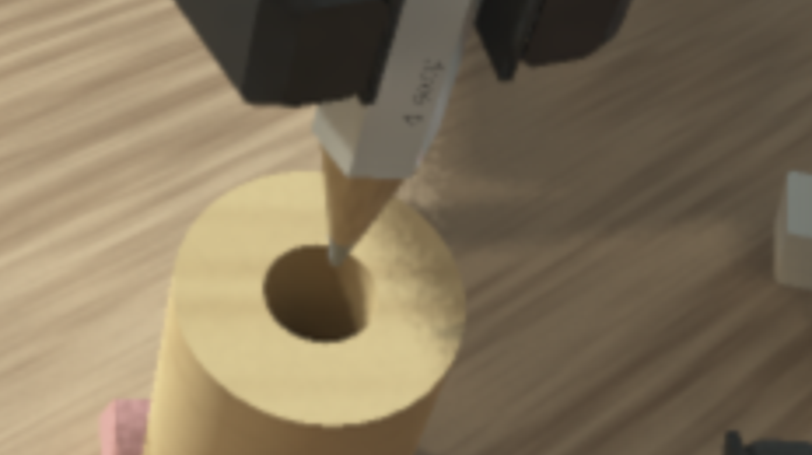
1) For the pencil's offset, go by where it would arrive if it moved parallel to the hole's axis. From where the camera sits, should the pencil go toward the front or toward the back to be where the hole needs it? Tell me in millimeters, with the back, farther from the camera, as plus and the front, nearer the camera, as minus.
+2 mm
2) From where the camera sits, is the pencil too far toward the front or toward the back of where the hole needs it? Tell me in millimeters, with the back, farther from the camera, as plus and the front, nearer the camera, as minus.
-2 mm
